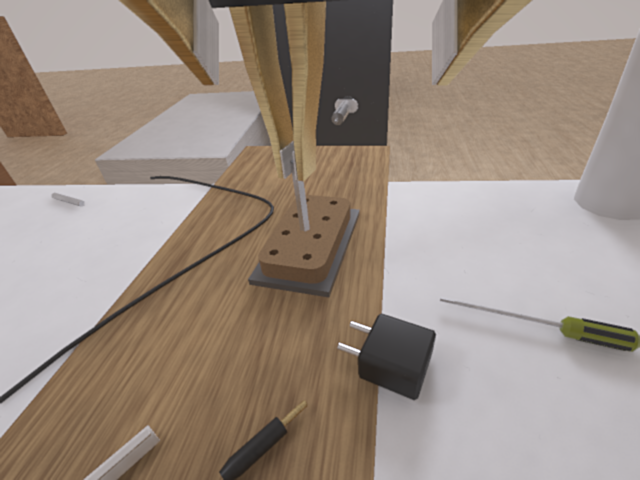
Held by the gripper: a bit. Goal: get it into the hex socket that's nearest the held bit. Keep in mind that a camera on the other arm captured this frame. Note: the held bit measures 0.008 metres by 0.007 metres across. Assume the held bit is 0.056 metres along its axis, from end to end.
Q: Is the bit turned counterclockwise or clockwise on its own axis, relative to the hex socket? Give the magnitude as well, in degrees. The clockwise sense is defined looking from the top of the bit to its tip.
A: Can't tell exactly from this view: somewhere between 38° clockwise and 1° clockwise. A closer look or another angle would help.

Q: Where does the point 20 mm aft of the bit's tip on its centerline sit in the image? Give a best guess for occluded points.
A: (301, 206)

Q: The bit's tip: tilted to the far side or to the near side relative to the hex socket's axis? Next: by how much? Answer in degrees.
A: 0°

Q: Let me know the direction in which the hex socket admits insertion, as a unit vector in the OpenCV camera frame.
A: [0.07, 0.78, 0.62]

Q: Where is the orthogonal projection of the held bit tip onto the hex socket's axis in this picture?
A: (303, 230)

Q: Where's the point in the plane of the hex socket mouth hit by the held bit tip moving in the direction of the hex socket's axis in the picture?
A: (308, 255)

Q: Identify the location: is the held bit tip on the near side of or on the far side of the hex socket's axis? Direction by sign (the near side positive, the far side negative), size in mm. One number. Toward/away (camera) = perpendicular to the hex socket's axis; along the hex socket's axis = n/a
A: -1.7

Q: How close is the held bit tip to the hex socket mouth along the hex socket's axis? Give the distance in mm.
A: 26.2 mm

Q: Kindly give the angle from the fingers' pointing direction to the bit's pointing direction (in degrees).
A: 2

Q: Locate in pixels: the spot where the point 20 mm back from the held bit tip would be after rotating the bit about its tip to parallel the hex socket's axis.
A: (302, 206)

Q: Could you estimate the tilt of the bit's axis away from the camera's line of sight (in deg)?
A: 55

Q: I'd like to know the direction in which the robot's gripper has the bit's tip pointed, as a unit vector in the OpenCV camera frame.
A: [0.07, 0.77, 0.63]

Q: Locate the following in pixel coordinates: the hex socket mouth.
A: (307, 256)

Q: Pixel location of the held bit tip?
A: (304, 228)

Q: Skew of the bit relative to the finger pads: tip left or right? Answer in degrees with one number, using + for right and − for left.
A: 0

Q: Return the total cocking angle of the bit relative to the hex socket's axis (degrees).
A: 1
